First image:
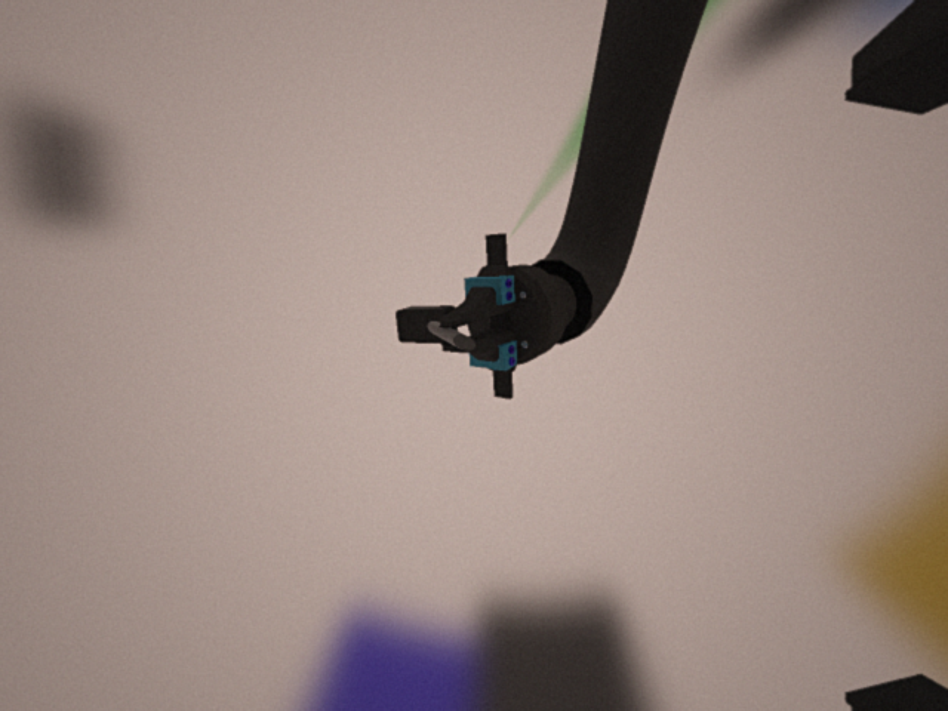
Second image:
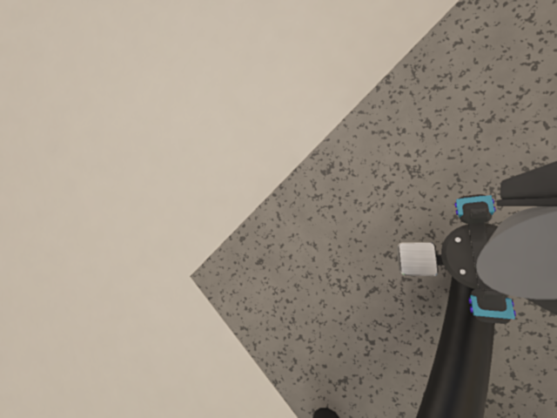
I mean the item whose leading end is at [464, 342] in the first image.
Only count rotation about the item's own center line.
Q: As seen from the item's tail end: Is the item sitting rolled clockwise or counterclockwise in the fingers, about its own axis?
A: counterclockwise
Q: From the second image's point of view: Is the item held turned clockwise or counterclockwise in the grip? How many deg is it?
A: 30 degrees counterclockwise
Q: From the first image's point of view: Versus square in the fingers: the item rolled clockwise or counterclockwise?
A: clockwise
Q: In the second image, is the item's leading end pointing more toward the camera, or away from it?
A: away
